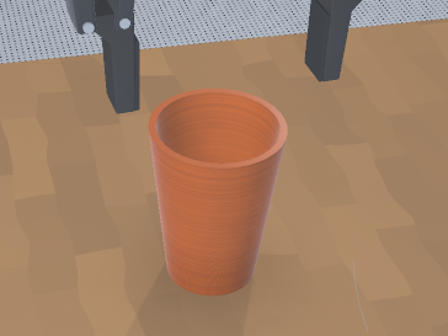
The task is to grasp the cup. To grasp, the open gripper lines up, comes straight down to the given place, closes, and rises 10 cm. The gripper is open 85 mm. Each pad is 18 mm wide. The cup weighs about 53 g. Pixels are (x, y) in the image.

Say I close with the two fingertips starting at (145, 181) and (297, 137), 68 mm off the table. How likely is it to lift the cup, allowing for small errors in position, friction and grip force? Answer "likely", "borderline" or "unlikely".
likely
